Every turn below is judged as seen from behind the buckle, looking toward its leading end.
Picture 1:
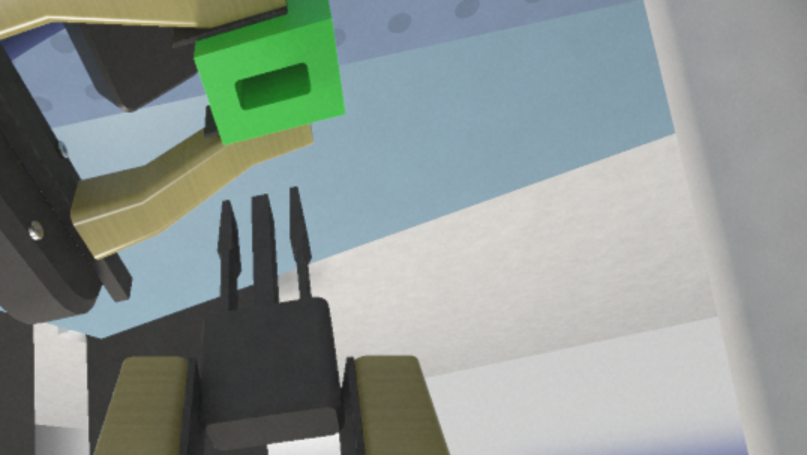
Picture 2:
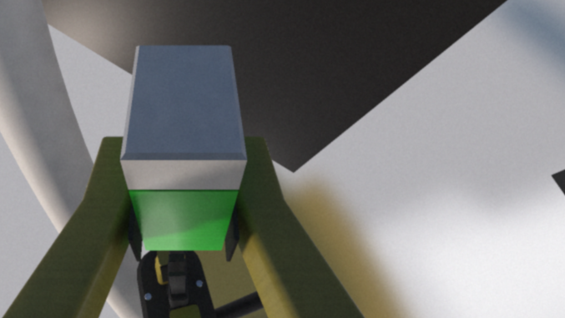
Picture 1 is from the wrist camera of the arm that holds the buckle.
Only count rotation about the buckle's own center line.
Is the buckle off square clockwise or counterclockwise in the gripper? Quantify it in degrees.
Counterclockwise, 11.2°
